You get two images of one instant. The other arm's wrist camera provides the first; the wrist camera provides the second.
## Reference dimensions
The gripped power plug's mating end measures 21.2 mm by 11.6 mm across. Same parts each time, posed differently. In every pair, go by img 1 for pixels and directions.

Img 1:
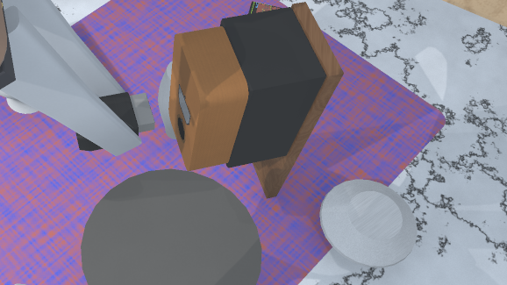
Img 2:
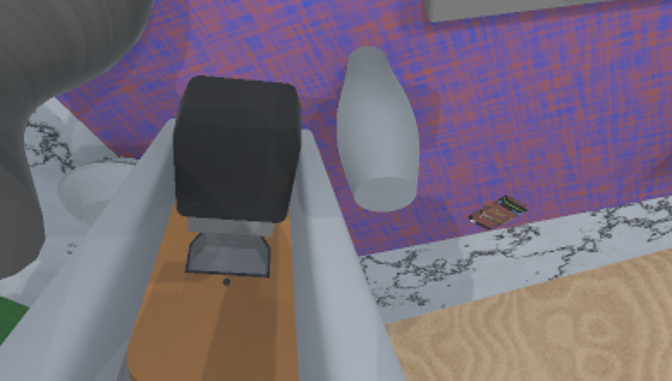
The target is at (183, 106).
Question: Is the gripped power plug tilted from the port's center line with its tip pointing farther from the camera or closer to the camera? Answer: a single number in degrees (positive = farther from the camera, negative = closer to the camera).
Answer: 0
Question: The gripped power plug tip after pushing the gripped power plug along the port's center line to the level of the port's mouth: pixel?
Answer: (183, 106)
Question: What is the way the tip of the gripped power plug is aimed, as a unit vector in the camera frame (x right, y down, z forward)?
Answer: [0.97, -0.21, 0.13]
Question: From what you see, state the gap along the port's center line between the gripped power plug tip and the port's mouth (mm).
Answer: 20.1 mm

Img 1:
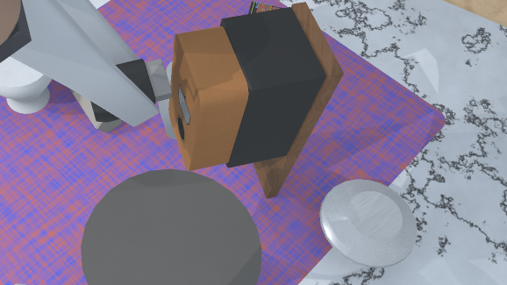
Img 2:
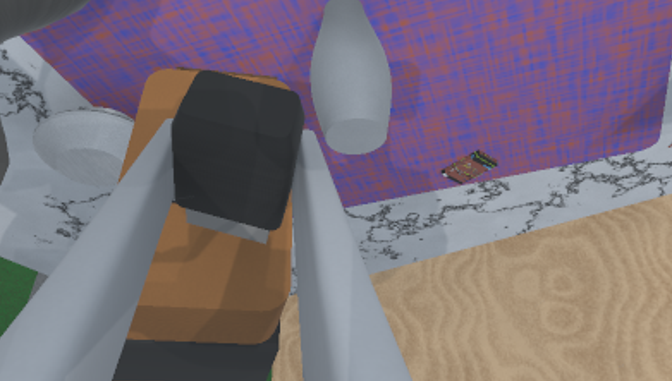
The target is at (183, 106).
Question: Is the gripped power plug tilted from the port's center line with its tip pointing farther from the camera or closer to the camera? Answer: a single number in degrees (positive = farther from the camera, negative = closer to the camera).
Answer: -1
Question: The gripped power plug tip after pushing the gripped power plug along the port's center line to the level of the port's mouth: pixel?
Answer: (180, 77)
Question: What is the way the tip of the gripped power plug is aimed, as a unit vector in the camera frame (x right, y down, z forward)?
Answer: [0.96, -0.26, 0.10]
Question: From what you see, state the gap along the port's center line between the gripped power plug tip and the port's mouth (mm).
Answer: 8.5 mm

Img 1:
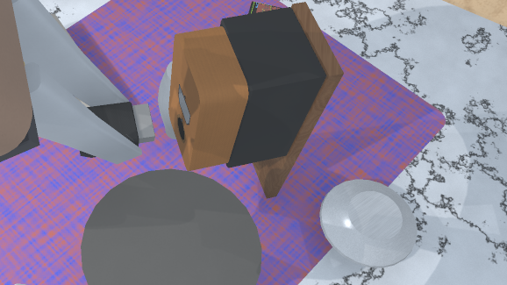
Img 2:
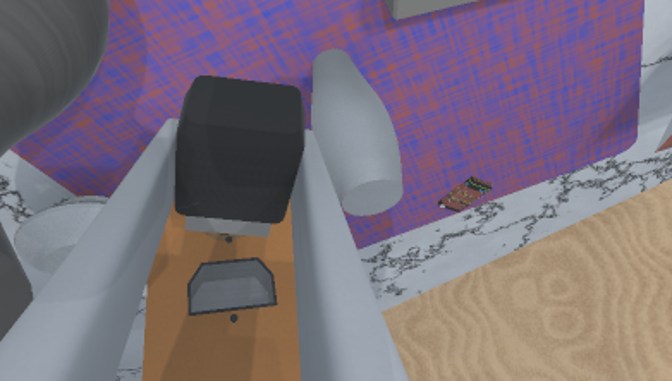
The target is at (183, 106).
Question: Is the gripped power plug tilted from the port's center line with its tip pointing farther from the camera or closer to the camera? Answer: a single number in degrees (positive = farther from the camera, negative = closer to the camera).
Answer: 0
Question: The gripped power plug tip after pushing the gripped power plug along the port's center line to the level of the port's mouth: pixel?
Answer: (183, 117)
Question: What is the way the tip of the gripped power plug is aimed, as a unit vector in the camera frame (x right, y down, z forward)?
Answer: [0.98, -0.16, 0.15]
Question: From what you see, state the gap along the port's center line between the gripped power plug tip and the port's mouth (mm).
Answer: 19.7 mm

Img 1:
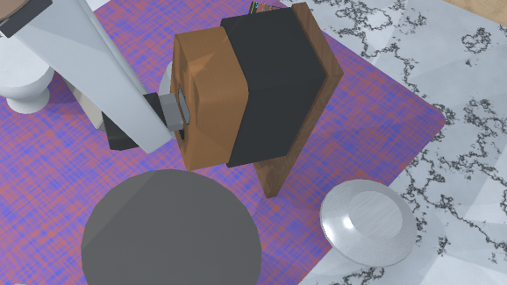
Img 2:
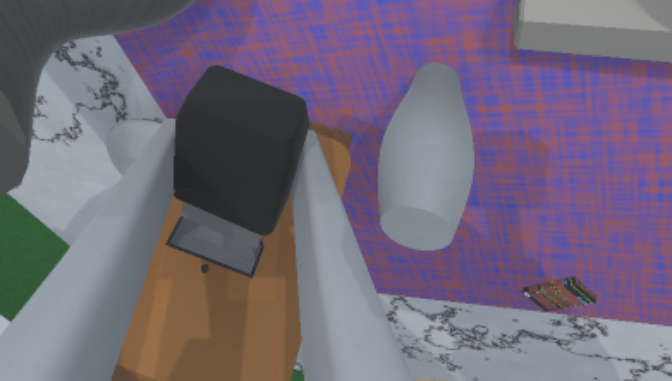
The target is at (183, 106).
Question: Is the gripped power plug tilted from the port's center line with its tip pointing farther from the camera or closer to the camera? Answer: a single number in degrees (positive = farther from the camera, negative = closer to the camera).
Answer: -2
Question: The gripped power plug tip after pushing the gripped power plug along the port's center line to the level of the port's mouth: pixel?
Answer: (183, 112)
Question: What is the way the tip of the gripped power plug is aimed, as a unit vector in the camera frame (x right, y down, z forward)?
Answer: [0.97, -0.22, 0.10]
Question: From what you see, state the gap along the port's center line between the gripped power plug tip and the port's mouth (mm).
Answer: 2.9 mm

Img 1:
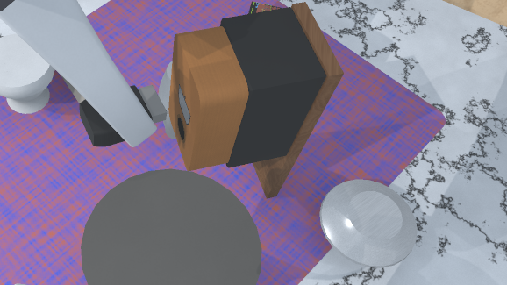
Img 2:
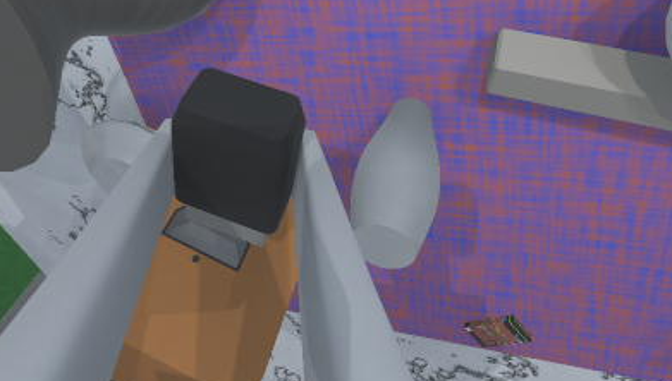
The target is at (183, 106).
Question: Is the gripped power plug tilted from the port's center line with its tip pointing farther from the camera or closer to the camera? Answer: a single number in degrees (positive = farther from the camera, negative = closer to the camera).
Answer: 9
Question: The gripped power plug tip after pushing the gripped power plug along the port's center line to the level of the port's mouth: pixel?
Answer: (182, 100)
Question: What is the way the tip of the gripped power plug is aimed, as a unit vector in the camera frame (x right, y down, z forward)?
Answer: [0.91, -0.31, 0.27]
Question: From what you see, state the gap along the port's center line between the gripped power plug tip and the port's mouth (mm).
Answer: 14.1 mm
